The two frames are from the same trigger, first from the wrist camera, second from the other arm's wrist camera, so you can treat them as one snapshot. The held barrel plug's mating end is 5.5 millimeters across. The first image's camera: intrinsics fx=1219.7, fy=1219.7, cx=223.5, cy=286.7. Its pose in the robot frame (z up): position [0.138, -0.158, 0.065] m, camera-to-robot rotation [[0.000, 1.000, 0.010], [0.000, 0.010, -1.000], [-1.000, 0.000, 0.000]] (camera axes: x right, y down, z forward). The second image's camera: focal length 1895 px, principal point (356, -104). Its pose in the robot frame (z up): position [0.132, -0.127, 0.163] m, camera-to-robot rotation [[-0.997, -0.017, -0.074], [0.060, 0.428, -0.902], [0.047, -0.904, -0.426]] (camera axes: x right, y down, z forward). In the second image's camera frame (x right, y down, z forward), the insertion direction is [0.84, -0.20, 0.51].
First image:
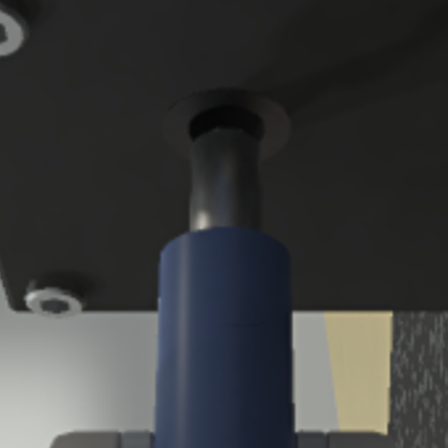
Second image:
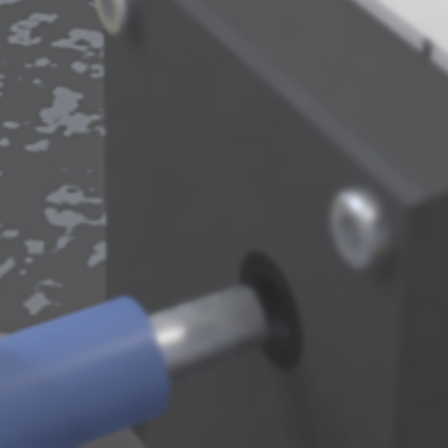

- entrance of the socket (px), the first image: (226, 129)
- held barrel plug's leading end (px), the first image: (226, 141)
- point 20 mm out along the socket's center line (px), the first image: (227, 354)
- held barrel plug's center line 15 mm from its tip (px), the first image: (225, 308)
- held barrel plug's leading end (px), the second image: (257, 314)
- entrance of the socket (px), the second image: (270, 310)
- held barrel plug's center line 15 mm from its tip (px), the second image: (94, 372)
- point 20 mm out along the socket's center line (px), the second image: (51, 389)
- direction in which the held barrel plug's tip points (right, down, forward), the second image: [0.83, -0.19, 0.52]
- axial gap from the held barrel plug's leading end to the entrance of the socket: 1.2 mm
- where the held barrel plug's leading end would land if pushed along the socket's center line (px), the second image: (270, 309)
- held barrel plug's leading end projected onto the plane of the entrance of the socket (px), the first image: (226, 129)
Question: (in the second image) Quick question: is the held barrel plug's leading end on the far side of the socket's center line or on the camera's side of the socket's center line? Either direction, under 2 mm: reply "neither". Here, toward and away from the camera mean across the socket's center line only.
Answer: neither
